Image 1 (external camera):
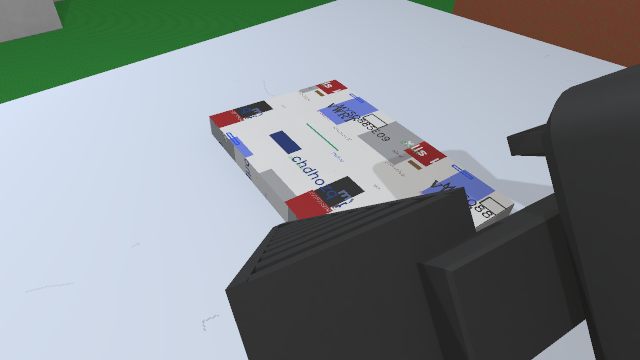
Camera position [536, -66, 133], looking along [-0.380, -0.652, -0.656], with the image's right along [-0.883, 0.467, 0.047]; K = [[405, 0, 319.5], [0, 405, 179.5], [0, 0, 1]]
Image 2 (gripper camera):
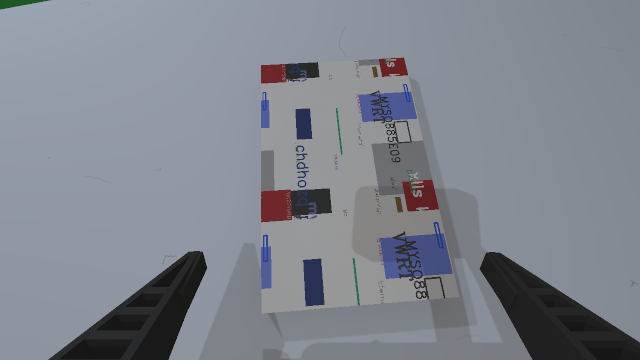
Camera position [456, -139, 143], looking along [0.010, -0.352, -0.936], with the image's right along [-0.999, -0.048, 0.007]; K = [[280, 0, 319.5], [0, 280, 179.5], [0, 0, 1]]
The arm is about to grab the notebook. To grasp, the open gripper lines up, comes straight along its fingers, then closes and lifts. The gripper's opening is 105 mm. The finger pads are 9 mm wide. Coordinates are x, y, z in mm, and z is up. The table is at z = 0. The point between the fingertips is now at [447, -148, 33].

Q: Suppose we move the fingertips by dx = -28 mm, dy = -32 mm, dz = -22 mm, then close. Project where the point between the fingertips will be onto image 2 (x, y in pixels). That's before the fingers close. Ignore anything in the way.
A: [399, 199]

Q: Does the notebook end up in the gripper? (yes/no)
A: no
